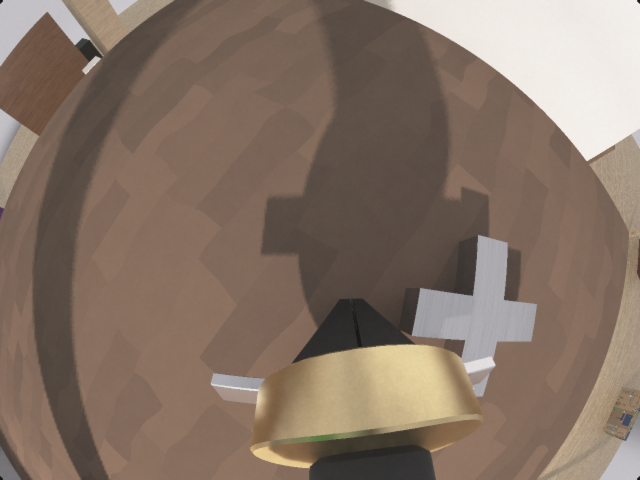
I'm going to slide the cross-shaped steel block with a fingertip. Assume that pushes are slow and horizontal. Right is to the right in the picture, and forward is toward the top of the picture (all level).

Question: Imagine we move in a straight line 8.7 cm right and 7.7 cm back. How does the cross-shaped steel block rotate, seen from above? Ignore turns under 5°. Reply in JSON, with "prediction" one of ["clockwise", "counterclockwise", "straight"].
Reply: {"prediction": "counterclockwise"}

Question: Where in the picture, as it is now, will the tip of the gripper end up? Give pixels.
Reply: (475, 402)

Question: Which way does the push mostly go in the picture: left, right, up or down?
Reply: right

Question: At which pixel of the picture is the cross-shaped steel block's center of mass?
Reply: (475, 317)

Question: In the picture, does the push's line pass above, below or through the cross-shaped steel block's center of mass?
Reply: Below it

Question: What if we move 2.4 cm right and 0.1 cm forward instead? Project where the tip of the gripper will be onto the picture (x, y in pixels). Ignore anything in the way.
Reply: (393, 298)

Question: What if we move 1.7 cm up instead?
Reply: (354, 303)
